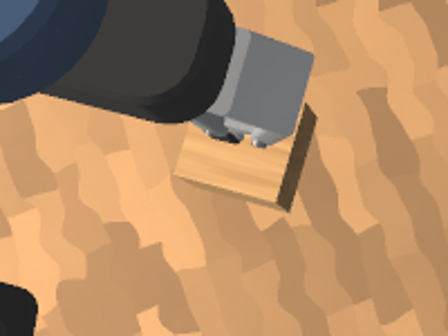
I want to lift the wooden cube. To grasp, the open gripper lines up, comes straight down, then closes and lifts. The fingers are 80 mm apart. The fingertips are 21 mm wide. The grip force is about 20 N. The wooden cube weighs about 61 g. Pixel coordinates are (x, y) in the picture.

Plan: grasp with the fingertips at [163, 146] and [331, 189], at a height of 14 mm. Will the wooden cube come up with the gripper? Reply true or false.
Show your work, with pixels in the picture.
Way in: clear.
The fingers overlap it by 33 mm from their tips.
Width at the pads: 46 mm
Once gripped, the pads press on it head-on.
Weight: about 61 g
Center of mass: [248, 145], 9 mm horizontally from the middle of where it's gripped
The pads can hold that.
Answer: true
